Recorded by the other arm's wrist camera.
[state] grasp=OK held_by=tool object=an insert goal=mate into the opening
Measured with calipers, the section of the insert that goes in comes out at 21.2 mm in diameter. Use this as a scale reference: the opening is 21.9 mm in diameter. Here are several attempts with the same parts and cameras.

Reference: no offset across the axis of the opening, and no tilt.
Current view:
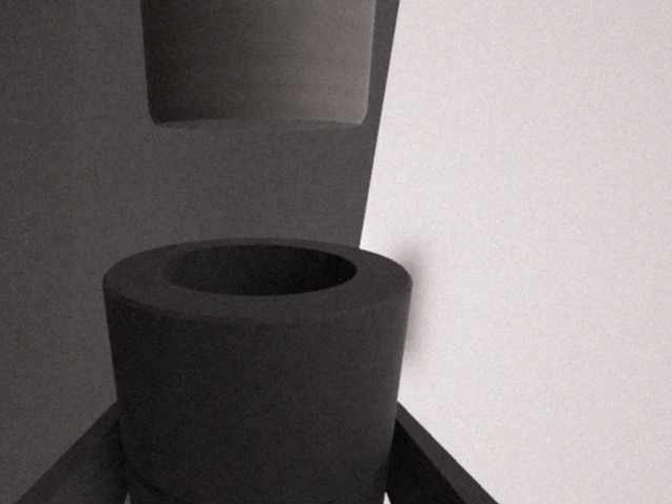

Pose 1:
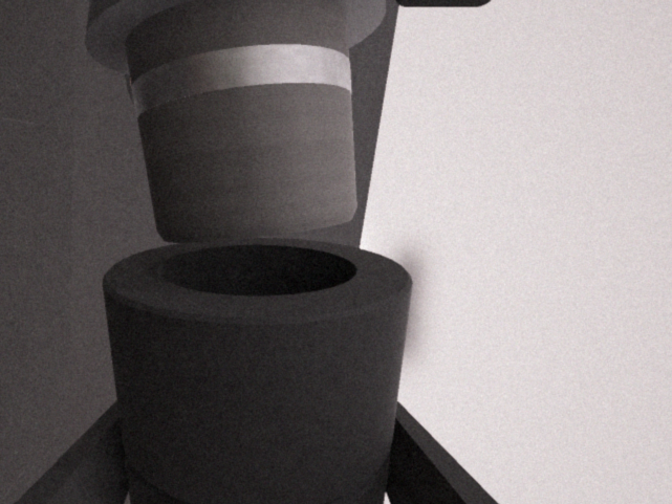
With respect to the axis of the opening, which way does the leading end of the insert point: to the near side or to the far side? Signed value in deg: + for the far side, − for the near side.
-5
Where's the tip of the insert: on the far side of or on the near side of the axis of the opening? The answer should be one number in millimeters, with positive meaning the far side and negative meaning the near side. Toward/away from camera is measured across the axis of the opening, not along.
-0.2
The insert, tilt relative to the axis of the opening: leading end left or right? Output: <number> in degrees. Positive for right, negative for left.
7
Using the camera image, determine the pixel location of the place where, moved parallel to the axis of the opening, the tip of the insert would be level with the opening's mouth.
(257, 265)
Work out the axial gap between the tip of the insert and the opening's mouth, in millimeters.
4.2 mm

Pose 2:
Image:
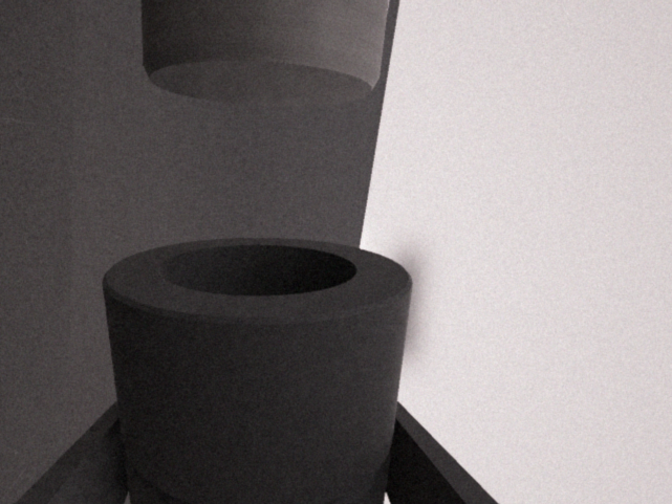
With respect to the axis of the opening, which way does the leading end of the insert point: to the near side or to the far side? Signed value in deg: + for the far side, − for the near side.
-3
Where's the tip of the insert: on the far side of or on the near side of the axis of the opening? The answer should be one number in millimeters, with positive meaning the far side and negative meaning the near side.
-2.3
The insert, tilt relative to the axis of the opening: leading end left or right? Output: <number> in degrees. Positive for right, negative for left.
-3
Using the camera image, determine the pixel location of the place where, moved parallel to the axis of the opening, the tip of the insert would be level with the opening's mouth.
(260, 270)
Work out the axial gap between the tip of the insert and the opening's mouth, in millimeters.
17.5 mm

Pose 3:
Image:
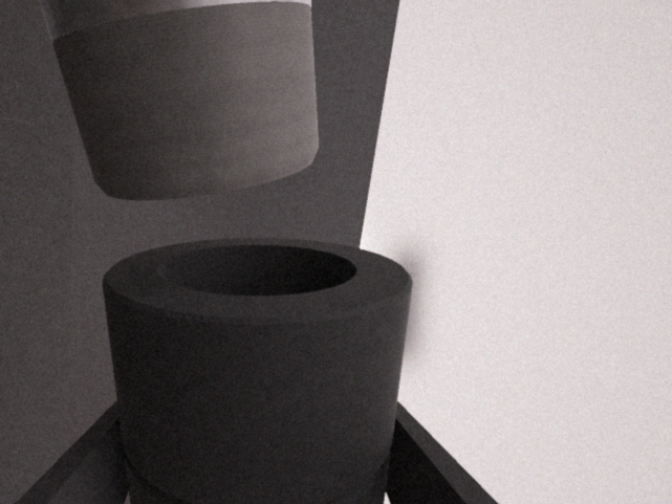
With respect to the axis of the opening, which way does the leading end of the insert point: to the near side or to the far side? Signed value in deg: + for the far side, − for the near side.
8
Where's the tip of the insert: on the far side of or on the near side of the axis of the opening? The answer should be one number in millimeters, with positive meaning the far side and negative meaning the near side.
-2.8
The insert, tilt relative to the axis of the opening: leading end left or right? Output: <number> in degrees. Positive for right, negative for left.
8
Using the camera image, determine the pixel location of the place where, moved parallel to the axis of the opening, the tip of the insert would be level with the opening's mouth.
(213, 272)
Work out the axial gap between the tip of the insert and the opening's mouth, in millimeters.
10.2 mm

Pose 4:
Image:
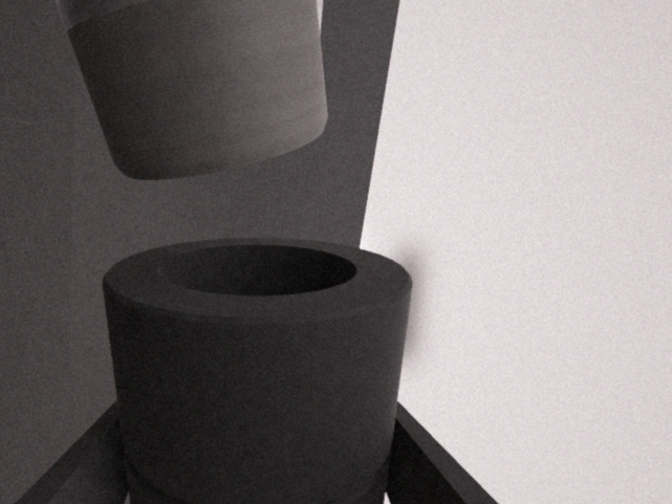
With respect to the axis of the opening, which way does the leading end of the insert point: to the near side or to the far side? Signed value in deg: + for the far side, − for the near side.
11
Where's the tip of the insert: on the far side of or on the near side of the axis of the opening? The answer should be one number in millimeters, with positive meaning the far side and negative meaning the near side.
-0.7
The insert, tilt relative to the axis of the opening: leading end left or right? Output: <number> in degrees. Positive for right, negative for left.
11
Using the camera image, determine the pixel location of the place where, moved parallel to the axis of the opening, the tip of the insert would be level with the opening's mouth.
(225, 266)
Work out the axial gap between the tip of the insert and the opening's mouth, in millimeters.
12.4 mm

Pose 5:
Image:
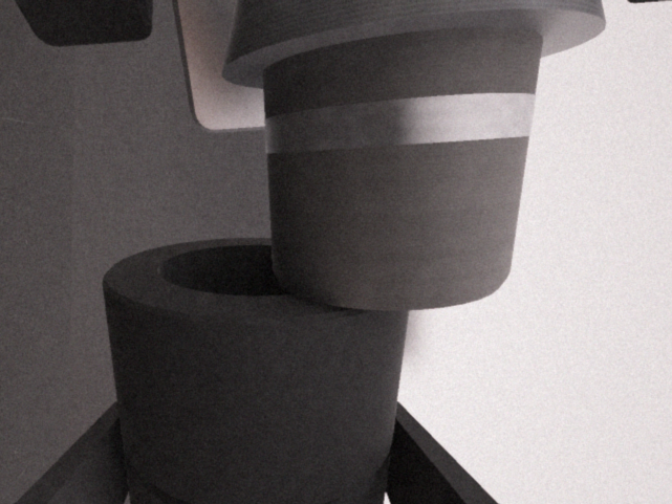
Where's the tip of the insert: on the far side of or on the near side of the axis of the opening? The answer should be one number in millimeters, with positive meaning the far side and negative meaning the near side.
-4.8
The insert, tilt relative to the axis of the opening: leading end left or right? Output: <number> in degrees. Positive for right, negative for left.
4
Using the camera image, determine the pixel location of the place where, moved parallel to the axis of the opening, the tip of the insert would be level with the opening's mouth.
(381, 281)
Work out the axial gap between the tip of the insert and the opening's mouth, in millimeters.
0.8 mm

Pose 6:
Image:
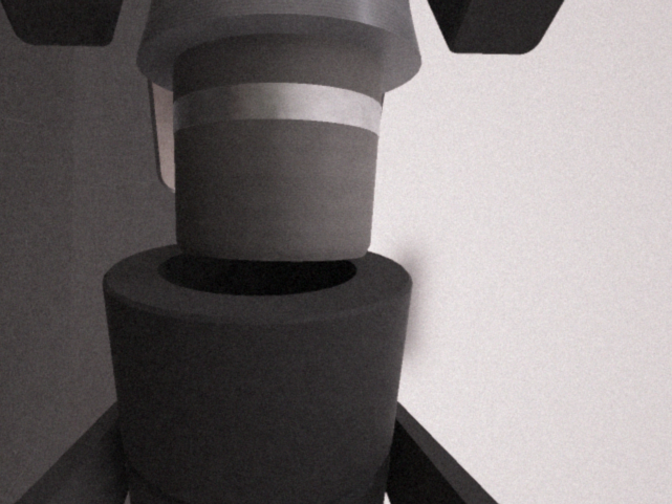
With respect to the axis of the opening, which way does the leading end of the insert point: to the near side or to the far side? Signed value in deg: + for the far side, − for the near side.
-8
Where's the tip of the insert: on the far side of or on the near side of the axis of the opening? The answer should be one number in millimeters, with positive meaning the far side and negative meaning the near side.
0.5
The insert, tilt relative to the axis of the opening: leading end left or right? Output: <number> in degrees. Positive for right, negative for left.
-1
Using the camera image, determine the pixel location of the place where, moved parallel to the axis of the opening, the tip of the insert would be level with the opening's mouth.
(272, 263)
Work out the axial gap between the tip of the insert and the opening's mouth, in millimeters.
1.5 mm

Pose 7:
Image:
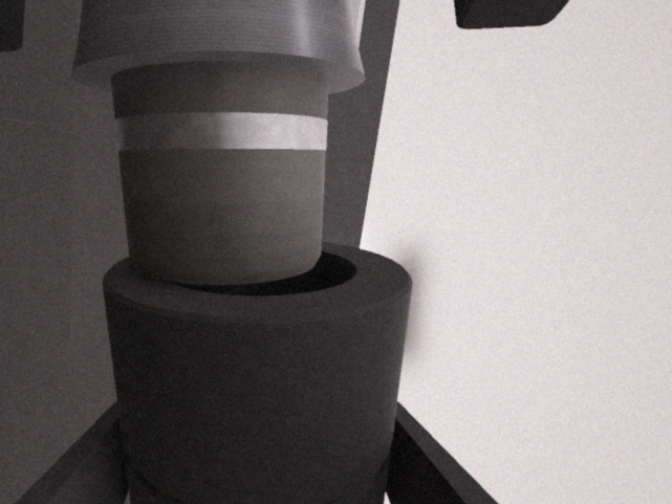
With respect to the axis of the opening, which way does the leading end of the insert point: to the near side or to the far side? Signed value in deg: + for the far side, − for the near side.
-1
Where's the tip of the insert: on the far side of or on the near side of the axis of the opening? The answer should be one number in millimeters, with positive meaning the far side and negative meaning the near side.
1.1
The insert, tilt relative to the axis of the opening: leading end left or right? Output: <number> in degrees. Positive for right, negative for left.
0
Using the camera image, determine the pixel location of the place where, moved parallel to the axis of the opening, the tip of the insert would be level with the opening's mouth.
(226, 262)
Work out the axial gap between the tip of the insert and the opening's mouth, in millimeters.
0.3 mm
